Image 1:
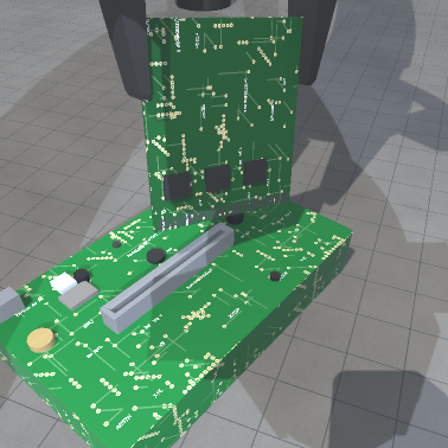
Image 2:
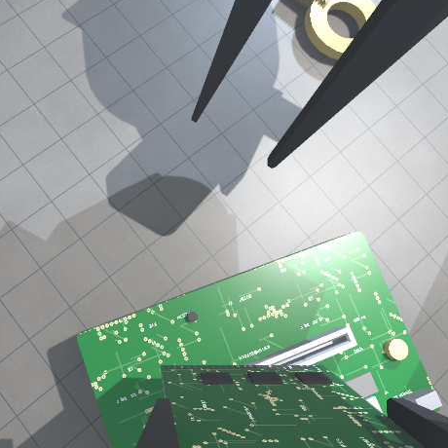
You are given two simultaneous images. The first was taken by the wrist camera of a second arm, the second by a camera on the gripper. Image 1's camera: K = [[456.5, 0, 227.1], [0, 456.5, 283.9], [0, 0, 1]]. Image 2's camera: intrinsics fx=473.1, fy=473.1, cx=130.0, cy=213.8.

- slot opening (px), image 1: (172, 265)
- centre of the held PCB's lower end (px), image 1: (226, 215)
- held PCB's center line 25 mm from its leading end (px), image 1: (226, 139)
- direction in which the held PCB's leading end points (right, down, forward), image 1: [0.00, 0.86, 0.51]
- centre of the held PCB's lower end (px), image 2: (241, 367)
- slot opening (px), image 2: (284, 364)
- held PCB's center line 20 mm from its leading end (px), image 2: (257, 390)
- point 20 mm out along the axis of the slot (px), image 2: (312, 369)
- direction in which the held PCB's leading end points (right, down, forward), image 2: [0.01, 0.00, 1.00]
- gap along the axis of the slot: 13.5 mm
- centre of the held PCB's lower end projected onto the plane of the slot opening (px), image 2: (228, 363)
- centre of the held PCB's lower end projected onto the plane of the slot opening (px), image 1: (225, 246)
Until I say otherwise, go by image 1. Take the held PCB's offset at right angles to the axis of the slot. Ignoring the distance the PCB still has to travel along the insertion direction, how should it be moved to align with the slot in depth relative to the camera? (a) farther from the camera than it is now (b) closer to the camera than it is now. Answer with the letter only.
b
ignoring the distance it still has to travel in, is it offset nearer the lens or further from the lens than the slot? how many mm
further from the lens, 8.6 mm
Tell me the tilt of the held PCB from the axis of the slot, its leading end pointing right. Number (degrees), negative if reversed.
-1
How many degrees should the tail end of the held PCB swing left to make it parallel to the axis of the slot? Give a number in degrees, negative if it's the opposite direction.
1
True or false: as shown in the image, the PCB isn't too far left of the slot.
True
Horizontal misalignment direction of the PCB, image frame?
right
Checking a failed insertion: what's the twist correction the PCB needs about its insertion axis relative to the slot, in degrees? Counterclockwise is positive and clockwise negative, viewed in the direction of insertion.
19°
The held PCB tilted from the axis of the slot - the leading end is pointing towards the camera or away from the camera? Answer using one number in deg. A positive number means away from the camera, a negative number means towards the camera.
-15
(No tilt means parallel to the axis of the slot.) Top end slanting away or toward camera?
away
